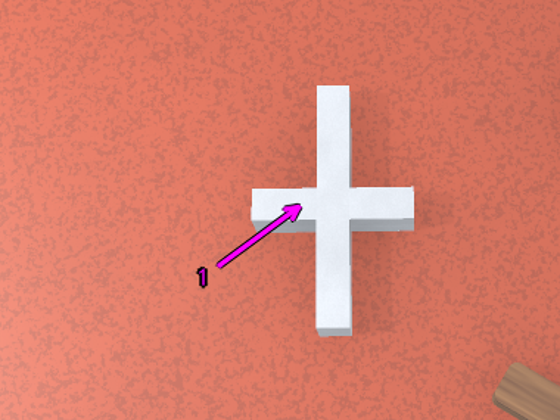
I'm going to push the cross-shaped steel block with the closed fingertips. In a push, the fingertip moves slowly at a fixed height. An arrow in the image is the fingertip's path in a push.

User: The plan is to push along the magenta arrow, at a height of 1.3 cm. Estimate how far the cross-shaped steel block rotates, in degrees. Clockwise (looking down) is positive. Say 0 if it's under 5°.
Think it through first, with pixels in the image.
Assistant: The push goes from (219, 265) to (298, 207).
In the image, it goes mostly right.
The center of mass is at (334, 210).
The push's line passes above the center of mass.
Pushing right, above the center of mass, turns it clockwise.
Answer: 19
